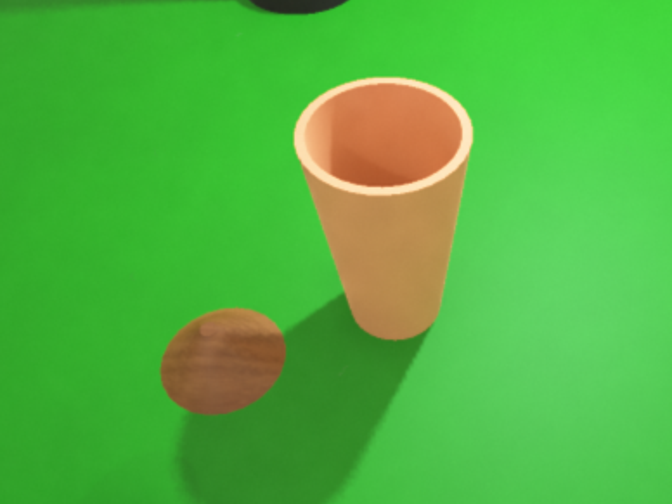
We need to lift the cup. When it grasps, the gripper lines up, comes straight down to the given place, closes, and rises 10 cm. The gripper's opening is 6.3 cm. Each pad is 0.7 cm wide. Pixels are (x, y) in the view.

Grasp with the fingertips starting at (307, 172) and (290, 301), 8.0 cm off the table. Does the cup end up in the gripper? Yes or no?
No
